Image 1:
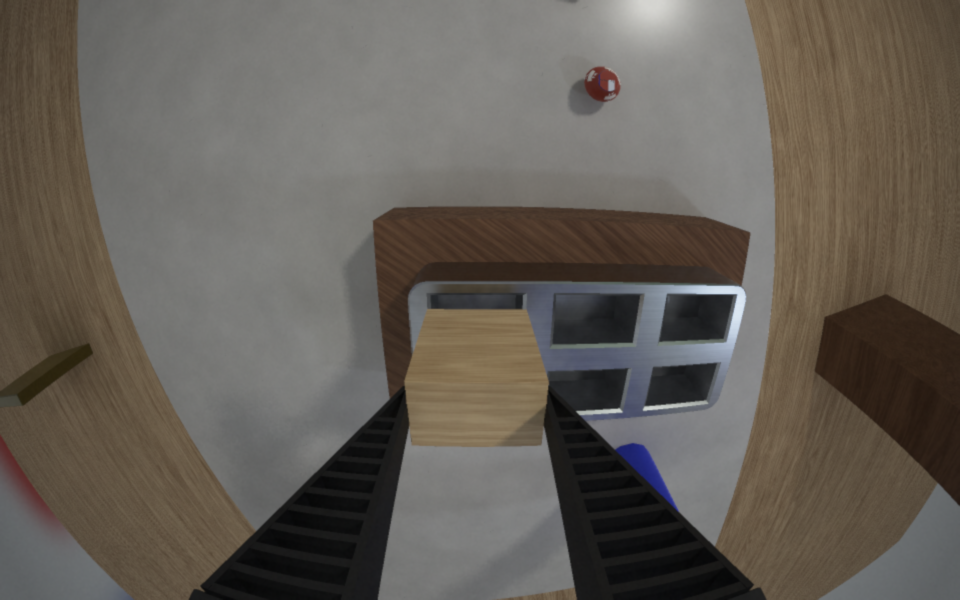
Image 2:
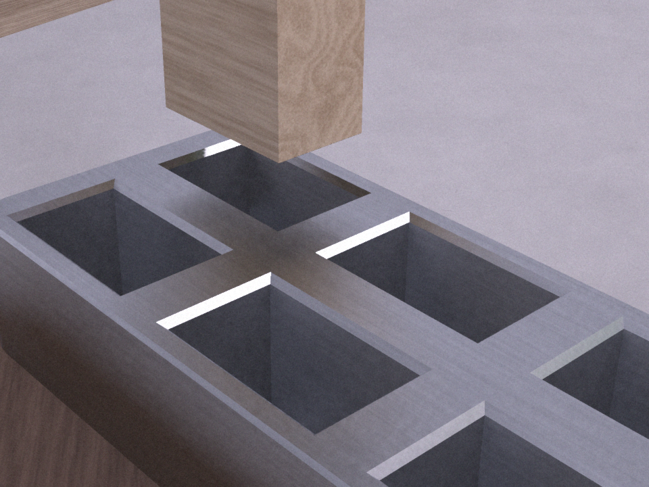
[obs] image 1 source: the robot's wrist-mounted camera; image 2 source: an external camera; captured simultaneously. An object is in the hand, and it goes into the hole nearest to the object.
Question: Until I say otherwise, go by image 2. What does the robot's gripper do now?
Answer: It's lined up and straight, so slide it straight in.
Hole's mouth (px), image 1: (476, 322)
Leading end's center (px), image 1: (476, 335)
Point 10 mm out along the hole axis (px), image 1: (476, 329)
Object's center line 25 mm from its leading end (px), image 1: (476, 358)
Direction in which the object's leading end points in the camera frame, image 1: [-0.01, -0.35, 0.94]
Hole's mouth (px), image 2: (262, 178)
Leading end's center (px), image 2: (261, 120)
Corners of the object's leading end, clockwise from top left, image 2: (165, 107), (246, 83), (361, 133), (278, 163)
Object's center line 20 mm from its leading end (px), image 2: (260, 54)
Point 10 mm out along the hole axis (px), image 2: (261, 147)
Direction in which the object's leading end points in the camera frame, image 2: [-0.01, 0.87, 0.49]
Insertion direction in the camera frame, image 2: [-0.01, 0.87, 0.49]
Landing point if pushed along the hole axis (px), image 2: (262, 178)
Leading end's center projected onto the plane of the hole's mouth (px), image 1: (476, 322)
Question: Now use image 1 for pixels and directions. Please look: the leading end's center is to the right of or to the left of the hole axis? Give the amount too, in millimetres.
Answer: 0.0 mm
